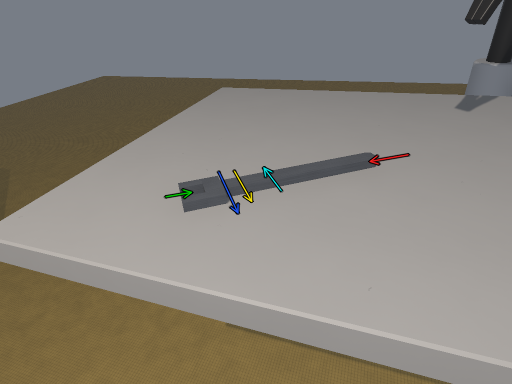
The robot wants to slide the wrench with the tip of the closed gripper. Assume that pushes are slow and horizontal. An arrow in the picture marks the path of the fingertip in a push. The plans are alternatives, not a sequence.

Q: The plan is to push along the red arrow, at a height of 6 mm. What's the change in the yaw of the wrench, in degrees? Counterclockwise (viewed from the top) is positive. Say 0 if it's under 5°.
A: 0

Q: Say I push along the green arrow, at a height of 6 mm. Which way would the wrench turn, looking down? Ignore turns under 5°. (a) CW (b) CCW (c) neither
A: c
